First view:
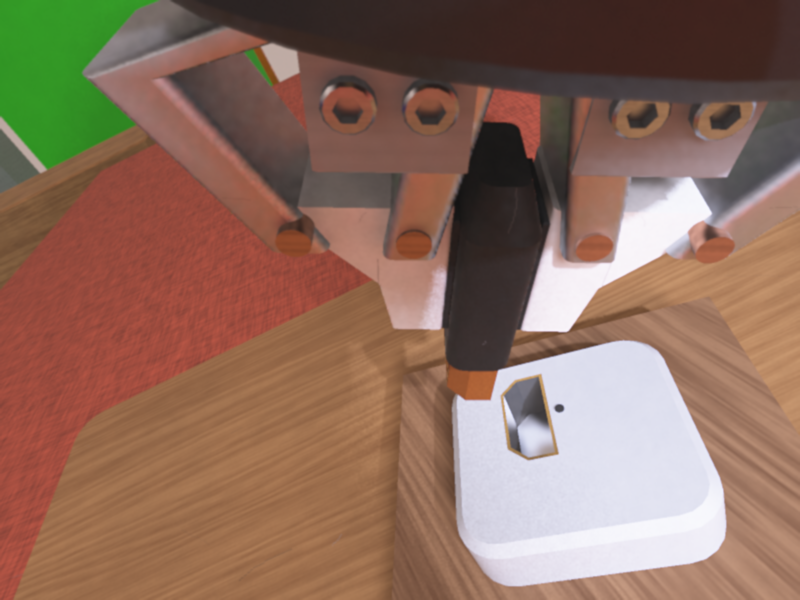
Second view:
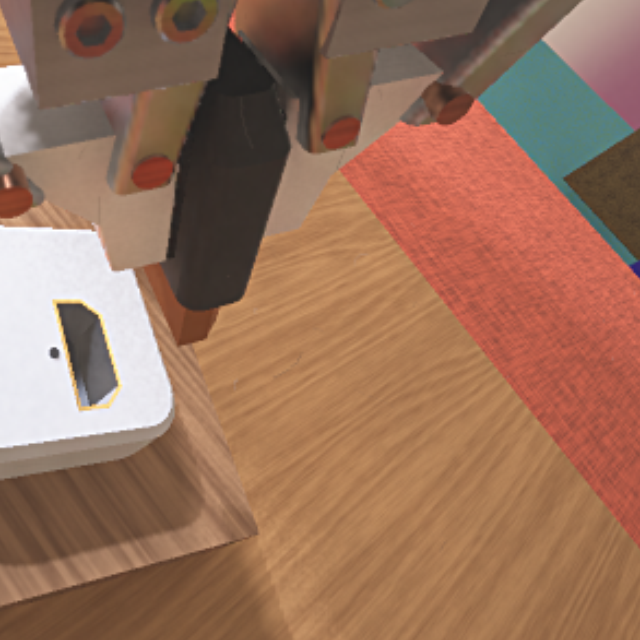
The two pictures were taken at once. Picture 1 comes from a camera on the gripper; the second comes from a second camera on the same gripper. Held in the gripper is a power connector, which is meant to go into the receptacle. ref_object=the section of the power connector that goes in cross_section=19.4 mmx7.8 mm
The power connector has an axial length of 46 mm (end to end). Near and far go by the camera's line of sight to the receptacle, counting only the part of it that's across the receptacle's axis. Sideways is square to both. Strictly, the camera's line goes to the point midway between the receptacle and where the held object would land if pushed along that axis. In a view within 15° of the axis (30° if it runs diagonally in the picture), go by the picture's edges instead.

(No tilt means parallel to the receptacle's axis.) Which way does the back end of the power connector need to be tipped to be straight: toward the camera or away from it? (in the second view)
The back end needs to be tipped away from the camera.
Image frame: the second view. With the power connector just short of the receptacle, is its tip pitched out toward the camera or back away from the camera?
Back away from the camera
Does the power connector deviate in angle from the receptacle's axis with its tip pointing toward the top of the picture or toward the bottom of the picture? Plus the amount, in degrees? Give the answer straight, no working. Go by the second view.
down, 21 deg
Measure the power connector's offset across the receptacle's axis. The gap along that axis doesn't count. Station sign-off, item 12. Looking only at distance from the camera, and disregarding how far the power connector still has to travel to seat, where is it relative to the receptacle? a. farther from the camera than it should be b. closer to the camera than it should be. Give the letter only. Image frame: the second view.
a
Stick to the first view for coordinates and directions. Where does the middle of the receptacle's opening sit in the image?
(526, 416)
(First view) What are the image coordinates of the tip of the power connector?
(465, 357)
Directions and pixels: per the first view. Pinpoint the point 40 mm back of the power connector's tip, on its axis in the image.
(494, 187)
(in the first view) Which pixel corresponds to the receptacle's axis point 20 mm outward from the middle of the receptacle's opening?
(500, 353)
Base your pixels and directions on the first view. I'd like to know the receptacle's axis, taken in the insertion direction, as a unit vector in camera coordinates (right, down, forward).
[0.39, 0.73, 0.57]
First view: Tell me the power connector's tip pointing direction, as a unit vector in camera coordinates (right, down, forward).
[-0.01, 0.67, 0.74]
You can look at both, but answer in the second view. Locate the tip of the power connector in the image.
(177, 292)
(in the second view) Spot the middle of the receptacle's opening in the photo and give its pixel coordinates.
(88, 351)
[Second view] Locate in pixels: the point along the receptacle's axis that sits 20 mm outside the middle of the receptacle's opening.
(141, 298)
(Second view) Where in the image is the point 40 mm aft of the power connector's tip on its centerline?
(213, 95)
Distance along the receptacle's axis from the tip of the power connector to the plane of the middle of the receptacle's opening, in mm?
21.4 mm
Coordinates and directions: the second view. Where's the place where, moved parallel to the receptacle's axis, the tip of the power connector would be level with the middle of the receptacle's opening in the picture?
(118, 347)
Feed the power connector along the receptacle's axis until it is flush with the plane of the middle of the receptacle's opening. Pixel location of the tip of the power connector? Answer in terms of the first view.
(496, 423)
